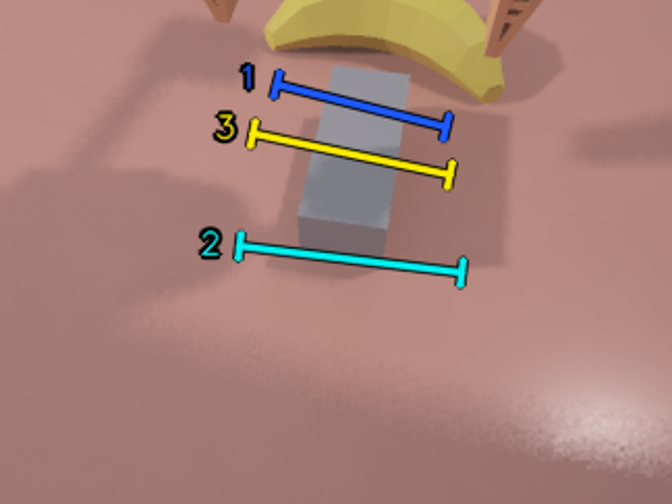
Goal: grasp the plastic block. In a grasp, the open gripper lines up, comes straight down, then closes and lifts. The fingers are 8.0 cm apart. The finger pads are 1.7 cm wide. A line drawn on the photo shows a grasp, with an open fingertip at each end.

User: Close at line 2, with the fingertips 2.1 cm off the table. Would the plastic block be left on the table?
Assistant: Yes
